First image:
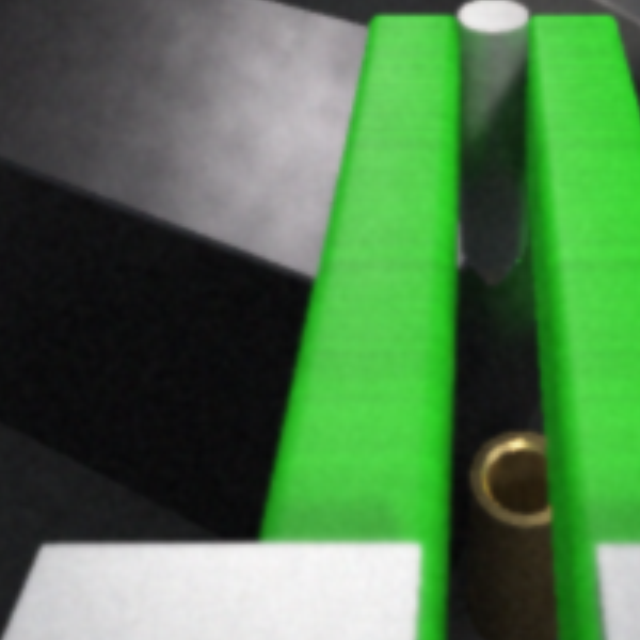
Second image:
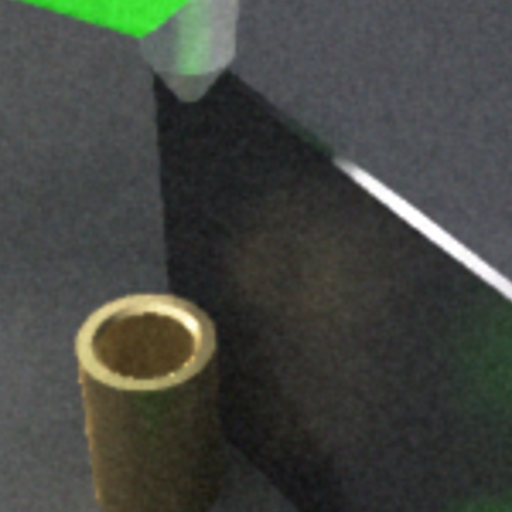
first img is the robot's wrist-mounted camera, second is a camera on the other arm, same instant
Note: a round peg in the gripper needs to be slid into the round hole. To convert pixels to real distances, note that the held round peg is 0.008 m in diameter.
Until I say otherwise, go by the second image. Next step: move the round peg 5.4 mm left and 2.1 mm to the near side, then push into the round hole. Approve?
Yes. It's already straight, so go ahead.
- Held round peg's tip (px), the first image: (492, 279)
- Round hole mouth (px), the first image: (523, 476)
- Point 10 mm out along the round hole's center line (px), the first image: (526, 413)
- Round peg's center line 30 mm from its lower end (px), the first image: (493, 60)
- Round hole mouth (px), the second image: (146, 340)
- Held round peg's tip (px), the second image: (189, 96)
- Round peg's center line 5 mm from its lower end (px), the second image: (188, 47)
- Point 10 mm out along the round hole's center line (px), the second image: (139, 262)
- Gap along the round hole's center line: 26.9 mm
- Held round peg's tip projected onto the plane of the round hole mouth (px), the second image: (201, 321)
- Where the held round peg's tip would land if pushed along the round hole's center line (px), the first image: (485, 453)
